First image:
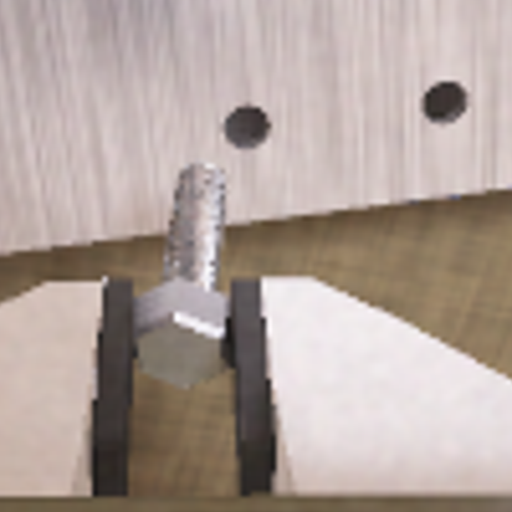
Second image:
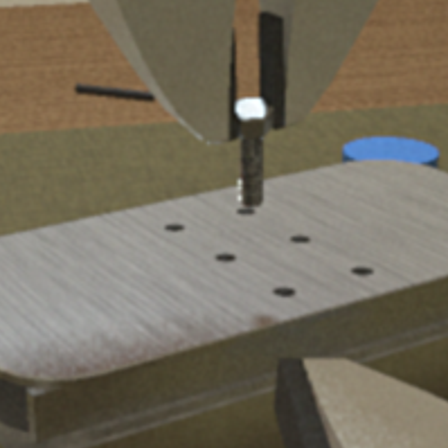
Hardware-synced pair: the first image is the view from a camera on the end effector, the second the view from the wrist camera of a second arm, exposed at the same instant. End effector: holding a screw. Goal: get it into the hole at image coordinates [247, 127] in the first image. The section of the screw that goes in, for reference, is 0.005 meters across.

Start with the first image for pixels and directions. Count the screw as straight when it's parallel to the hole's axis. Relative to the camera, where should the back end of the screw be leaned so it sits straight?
Toward the camera

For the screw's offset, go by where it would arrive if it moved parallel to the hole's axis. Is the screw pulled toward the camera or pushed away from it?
pulled

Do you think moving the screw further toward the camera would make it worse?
Yes

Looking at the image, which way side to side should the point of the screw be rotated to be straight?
Left

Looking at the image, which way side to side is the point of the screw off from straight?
Right

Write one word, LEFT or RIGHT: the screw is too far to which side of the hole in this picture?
LEFT

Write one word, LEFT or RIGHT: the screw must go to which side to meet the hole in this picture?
RIGHT
